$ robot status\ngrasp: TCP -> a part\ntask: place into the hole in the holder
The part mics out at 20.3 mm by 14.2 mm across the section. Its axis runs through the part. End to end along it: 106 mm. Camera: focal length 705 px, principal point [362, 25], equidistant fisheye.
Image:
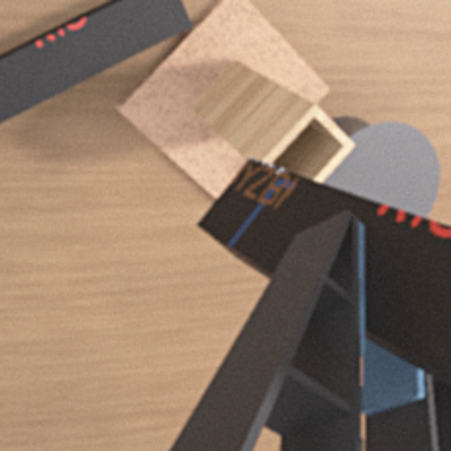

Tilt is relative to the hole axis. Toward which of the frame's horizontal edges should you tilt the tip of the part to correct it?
Toward the top edge
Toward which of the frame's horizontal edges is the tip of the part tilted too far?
Toward the bottom edge
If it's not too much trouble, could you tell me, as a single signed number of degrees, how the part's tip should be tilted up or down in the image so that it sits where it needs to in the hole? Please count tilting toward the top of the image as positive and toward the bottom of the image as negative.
+6°
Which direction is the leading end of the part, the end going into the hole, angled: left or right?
left
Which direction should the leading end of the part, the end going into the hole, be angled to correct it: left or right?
right
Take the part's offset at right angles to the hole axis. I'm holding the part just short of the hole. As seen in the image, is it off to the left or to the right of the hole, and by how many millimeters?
To the left, 32.2 mm
